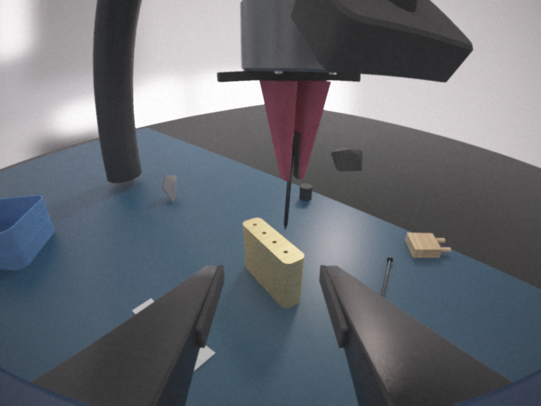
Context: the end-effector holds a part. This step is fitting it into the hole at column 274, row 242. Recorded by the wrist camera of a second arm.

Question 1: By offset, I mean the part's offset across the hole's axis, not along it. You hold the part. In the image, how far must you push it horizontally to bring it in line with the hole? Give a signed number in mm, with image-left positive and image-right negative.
+8 mm

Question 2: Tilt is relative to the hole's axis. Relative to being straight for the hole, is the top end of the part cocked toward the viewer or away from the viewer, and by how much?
Away from the viewer, 12°

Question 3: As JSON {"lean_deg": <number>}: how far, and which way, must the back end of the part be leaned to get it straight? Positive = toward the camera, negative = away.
{"lean_deg": 12}

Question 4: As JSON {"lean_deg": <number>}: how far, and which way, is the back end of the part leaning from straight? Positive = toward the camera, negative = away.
{"lean_deg": -12}

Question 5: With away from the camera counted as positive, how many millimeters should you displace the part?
13 mm

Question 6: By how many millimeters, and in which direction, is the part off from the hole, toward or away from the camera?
13 mm toward the camera

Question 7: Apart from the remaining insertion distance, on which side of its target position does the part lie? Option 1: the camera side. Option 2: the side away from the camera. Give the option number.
1

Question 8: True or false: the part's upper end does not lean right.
false

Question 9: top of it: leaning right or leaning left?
right
